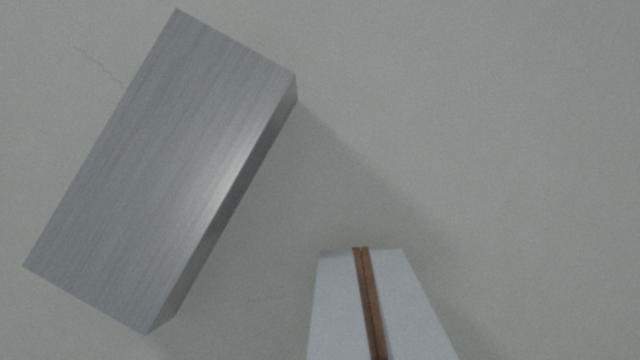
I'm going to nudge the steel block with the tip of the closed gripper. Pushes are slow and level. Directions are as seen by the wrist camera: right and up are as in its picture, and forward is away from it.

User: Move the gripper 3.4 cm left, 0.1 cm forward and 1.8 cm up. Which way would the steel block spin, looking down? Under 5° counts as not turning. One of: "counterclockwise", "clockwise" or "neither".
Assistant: neither

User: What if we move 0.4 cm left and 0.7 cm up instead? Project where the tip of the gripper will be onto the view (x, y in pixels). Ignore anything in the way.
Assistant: [339, 239]

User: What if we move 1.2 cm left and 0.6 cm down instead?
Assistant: [301, 300]

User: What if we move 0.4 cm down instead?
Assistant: [359, 290]
